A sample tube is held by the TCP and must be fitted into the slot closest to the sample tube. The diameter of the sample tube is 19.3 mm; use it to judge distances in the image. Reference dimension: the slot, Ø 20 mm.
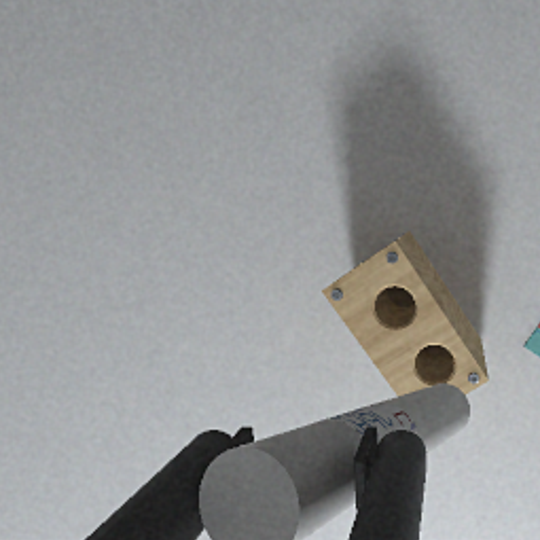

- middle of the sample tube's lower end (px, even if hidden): (445, 409)
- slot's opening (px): (434, 364)
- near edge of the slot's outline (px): (436, 345)
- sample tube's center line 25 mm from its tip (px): (421, 421)
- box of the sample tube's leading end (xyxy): [422, 386, 468, 433]
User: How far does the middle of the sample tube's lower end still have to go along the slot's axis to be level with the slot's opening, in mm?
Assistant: Can't tell exactly from this far: roughly 51 to 78 mm. A closer look would help.
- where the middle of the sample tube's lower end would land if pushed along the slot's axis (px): (448, 352)
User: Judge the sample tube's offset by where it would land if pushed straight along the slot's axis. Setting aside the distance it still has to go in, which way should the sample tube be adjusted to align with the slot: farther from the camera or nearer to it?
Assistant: Farther
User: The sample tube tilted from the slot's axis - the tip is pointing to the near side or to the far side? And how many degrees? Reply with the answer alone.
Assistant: 13° to the far side
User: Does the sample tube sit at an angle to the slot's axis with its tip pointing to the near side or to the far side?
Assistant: far side
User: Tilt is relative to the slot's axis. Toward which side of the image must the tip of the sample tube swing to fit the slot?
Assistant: Left
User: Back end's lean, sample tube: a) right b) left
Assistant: b
